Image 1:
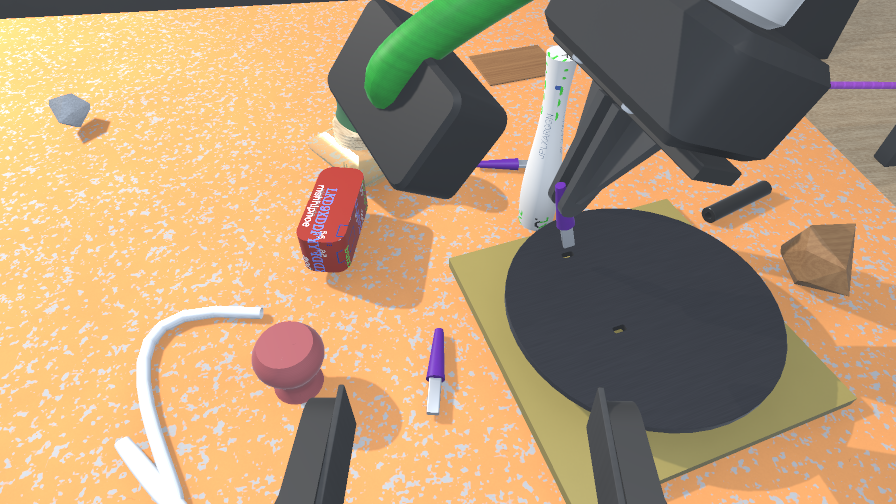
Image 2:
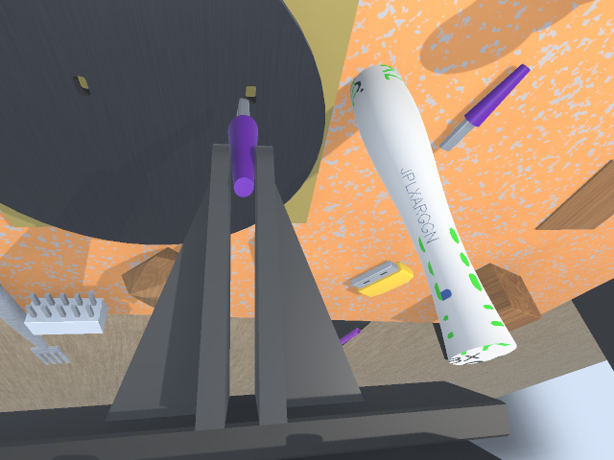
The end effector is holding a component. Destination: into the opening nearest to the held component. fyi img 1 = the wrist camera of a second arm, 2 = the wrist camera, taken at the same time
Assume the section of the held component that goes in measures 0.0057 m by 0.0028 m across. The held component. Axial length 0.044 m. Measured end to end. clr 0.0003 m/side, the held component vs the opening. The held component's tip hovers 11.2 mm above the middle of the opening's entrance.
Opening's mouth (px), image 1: (567, 254)
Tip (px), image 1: (568, 244)
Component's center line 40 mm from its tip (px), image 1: (561, 191)
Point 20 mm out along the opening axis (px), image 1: (574, 226)
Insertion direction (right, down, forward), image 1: [0.00, 0.68, 0.74]
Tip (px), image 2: (242, 108)
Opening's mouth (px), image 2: (251, 95)
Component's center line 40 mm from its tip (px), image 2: (243, 177)
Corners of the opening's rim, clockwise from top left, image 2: (245, 85), (256, 86), (256, 104), (245, 103)
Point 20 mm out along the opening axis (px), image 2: (254, 137)
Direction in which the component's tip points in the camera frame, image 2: [-0.14, -0.61, 0.78]
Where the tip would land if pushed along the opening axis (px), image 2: (241, 85)
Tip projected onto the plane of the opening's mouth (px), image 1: (565, 260)
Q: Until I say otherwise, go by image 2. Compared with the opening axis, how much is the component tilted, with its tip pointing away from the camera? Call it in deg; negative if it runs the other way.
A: 16
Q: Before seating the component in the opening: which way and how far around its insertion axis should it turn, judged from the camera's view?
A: counterclockwise 10°
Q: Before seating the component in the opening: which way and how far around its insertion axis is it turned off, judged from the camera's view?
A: clockwise 10°
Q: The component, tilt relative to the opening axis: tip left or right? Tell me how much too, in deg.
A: 0°
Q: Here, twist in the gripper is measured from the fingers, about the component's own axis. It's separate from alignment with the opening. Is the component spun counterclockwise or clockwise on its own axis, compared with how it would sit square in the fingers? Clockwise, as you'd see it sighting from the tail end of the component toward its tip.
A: Clockwise
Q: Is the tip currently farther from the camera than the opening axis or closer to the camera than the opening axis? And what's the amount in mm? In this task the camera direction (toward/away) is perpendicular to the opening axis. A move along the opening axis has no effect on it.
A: Closer, 3.3 mm
